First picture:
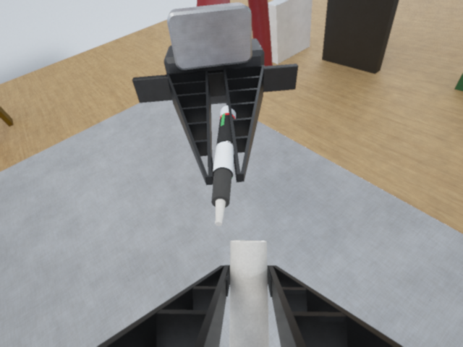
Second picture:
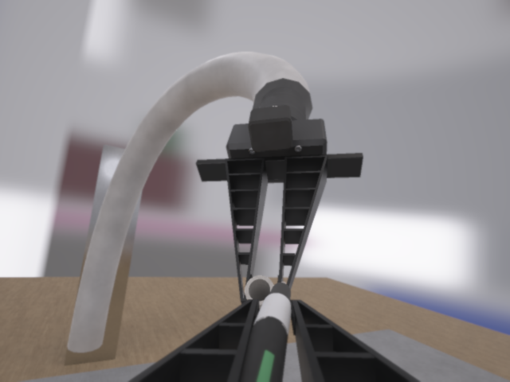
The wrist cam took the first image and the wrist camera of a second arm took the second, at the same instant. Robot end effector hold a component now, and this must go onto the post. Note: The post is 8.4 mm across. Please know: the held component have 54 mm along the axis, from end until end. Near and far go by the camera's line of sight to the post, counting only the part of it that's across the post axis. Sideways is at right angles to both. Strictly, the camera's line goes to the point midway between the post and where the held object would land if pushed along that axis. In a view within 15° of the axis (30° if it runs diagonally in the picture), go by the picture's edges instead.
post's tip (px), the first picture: [218, 224]
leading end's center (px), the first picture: [248, 240]
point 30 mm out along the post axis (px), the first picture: [211, 309]
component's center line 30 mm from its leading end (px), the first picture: [249, 331]
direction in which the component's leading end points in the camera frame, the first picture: [0.01, -0.97, 0.25]
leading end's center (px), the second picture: [259, 289]
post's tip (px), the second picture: [283, 284]
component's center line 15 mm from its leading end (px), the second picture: [263, 299]
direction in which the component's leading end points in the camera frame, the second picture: [-0.16, -0.60, -0.79]
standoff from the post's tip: 5 mm
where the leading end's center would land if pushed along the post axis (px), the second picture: [257, 293]
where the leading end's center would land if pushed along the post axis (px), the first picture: [248, 230]

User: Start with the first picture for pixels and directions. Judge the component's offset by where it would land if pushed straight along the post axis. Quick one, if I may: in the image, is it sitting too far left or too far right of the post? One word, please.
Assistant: right

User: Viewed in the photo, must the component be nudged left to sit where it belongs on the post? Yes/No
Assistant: Yes

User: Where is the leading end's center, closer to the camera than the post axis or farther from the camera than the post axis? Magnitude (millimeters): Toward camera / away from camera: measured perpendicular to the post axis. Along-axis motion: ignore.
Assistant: farther, 3 mm

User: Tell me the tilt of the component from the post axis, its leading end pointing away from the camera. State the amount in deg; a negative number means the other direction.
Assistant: -33

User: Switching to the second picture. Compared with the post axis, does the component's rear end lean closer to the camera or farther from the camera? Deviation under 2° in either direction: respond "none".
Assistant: farther

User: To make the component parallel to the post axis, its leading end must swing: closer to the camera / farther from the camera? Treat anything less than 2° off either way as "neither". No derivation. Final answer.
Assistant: farther
